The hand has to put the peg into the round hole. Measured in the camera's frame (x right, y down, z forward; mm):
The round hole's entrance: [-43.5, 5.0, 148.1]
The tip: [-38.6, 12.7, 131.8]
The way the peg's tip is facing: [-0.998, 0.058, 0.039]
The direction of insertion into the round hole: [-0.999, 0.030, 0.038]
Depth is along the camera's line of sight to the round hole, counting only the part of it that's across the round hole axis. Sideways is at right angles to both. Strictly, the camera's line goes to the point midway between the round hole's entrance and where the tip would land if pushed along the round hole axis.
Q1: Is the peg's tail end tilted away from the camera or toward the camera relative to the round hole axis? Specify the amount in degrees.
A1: 0°
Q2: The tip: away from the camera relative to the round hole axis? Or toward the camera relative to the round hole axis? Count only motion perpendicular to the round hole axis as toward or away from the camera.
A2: toward
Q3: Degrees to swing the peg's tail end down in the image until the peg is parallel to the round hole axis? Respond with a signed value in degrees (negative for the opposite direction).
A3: 2
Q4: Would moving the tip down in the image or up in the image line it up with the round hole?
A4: up
